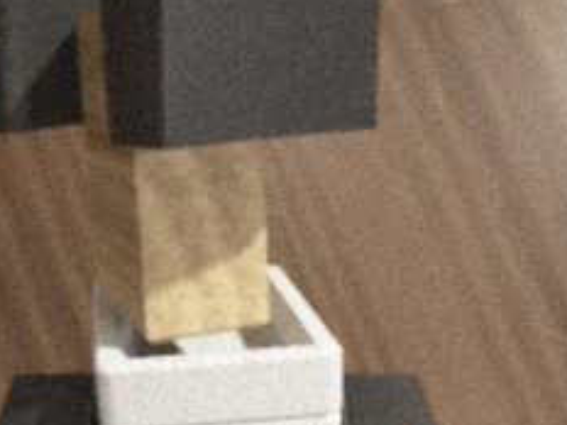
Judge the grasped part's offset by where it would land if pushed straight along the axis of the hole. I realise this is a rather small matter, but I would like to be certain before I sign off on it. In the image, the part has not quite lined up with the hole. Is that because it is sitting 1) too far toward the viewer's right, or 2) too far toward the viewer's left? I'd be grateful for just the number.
2

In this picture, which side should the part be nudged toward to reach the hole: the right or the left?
It should be nudged toward the right.

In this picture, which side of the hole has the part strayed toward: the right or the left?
It has strayed toward the left.
